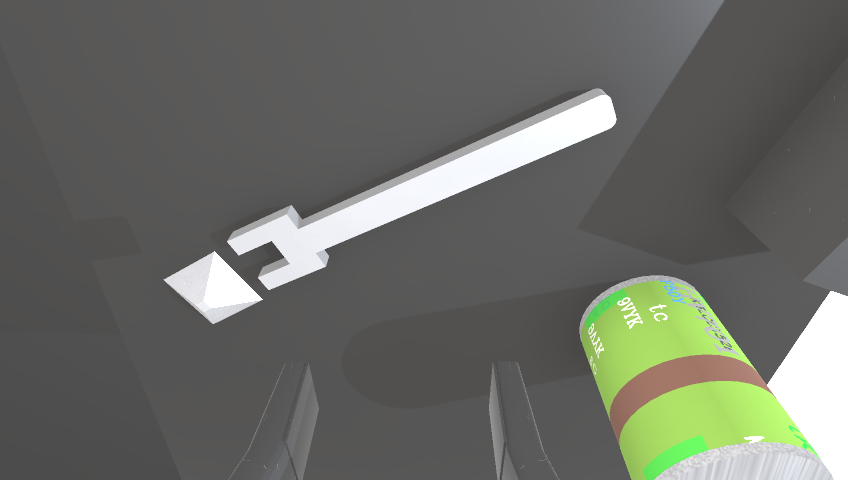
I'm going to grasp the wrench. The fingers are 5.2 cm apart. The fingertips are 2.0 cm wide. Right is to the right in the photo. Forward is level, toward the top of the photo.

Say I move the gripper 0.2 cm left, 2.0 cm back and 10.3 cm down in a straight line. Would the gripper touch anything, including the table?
No
